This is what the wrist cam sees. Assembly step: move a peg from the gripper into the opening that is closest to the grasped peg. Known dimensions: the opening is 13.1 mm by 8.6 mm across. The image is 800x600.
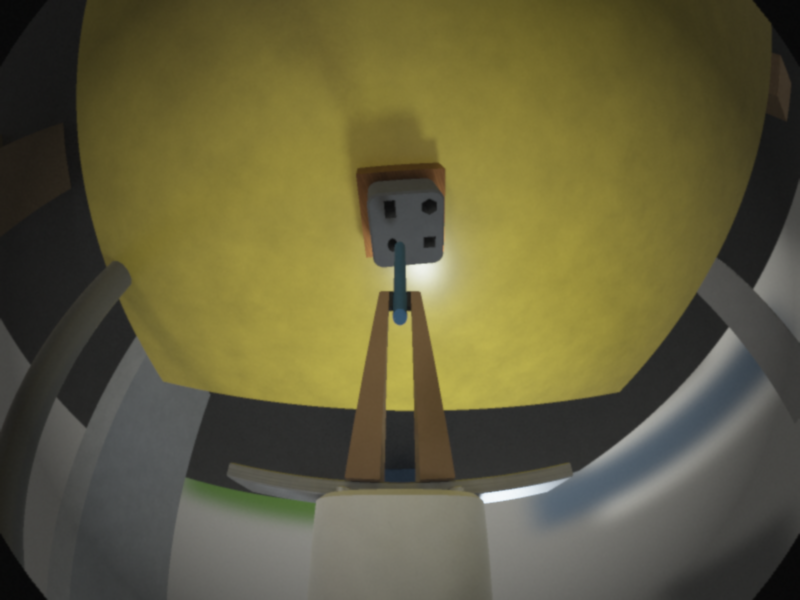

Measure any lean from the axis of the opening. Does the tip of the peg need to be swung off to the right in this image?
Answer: No.

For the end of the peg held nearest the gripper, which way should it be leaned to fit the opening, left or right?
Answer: right

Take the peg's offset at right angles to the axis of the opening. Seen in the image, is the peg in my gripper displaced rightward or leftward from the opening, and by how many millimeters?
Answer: Rightward, 5 mm

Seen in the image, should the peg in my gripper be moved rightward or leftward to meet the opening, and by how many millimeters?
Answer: Leftward, 5 mm

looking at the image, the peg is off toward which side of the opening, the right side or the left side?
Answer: the right side

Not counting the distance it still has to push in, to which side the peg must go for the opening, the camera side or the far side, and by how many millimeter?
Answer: To the far side, 7 mm.

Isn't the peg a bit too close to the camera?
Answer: Yes

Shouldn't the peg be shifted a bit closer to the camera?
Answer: No
